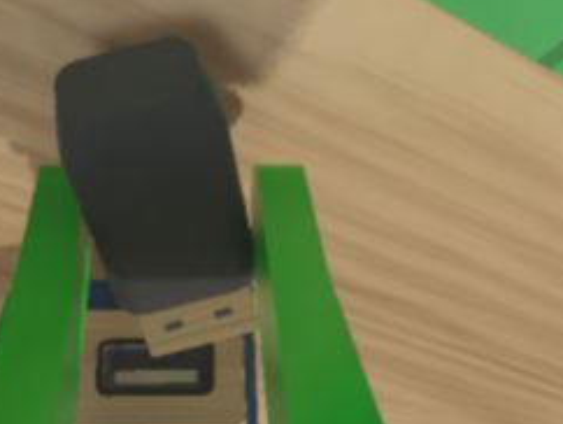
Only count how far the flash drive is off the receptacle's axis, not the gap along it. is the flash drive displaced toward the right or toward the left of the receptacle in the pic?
toward the right
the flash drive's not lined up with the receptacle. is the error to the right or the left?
to the right
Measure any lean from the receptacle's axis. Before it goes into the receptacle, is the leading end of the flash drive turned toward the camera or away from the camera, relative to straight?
toward
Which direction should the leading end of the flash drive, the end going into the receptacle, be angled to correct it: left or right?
left
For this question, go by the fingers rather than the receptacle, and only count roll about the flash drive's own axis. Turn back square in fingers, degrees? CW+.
+10.6°
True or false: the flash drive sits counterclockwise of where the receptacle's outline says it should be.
True.
